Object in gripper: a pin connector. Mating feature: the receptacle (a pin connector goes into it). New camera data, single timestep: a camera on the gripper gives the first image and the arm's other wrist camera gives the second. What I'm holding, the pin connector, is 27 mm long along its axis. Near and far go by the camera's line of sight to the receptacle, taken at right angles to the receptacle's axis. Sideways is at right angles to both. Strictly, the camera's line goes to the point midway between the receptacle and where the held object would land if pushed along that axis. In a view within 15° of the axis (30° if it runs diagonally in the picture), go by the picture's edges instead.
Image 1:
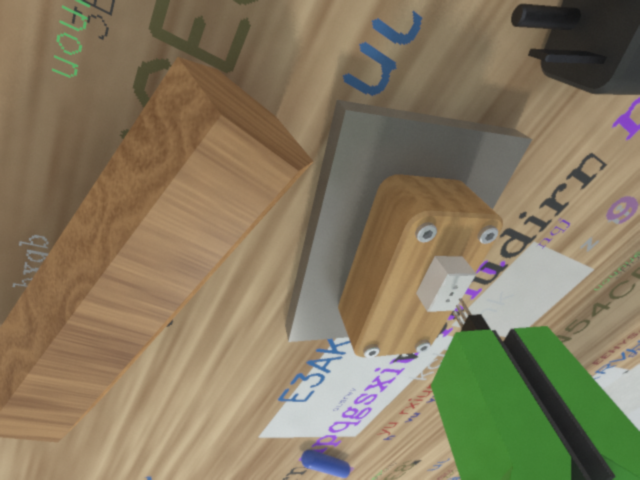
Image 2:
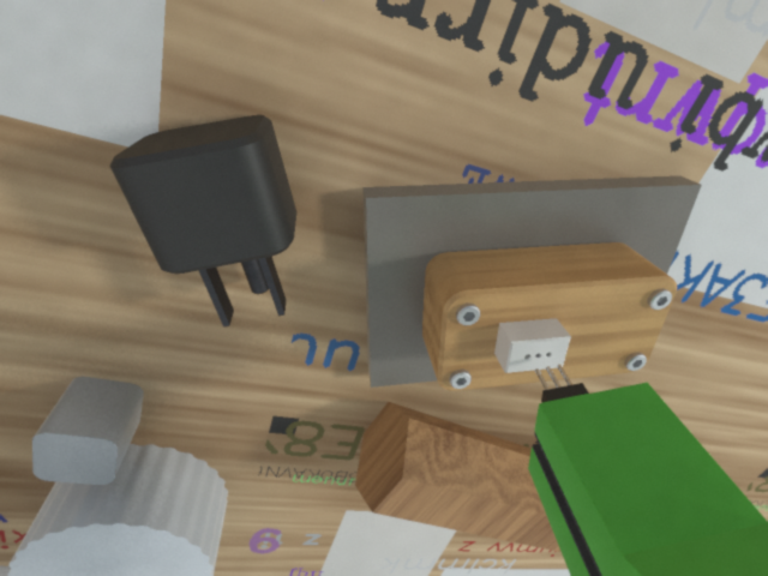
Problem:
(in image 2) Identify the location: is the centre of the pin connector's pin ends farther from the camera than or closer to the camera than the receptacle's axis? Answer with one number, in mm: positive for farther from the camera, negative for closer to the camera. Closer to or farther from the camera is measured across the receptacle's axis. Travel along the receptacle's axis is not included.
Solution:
1
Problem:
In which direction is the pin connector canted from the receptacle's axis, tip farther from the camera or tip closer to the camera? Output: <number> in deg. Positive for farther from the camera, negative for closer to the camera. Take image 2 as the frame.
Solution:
-5.2
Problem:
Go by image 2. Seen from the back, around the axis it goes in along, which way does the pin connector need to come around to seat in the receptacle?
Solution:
Clockwise
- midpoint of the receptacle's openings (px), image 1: [451, 294]
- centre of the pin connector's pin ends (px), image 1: [457, 305]
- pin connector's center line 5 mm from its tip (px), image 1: [465, 320]
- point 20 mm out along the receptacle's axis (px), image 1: [496, 356]
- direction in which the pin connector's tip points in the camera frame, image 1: [-0.15, -0.61, 0.78]
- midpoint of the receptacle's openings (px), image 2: [538, 356]
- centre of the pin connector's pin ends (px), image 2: [547, 367]
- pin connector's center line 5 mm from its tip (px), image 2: [557, 385]
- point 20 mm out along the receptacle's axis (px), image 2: [583, 424]
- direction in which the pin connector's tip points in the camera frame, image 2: [-0.15, -0.61, 0.78]
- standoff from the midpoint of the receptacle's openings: 4 mm
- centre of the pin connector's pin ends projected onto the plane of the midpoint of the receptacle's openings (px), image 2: [540, 356]
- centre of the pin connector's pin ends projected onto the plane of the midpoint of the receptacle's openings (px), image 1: [450, 295]
